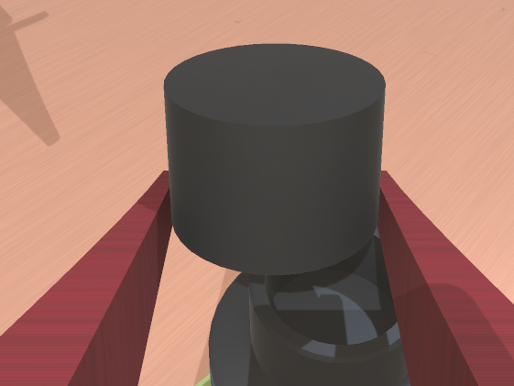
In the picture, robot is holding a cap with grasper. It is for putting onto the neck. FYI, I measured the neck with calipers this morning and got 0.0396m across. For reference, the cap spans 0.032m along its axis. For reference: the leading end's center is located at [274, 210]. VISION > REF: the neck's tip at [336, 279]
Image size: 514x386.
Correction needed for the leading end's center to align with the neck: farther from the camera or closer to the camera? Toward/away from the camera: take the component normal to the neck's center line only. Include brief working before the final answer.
Leading end at [274, 210], neck at [336, 279]
Gap along the axis ≈ 14.0 mm
Pushed straight on, it lands at [274, 252]
Its miss has a component of 23.2 px farther from the camera
Scale that way ≈ 3.55 px/mm
Offset = 23.2 / 3.55 = 6.5 mm
Final answer: Closer
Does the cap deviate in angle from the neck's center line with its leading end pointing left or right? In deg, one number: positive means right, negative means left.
1
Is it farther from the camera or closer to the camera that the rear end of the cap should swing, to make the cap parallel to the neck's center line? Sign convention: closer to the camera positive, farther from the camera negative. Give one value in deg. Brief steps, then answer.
Leading end at [274, 210]
30 mm back along its center line: [274, 85]
If it were straight, that would be at [274, 104]
The difference has a component of 22.4 px farther from the camera
At about 3.0 px/mm, that's 22.4 / 3.0 = 7.5 mm
Its rear end leans asin(7.5 / 30) = 14° that way, so its leading end points closer to the camera
Final answer: 14
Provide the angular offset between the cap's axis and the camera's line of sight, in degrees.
58
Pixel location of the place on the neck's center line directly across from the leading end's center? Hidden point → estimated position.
[339, 236]
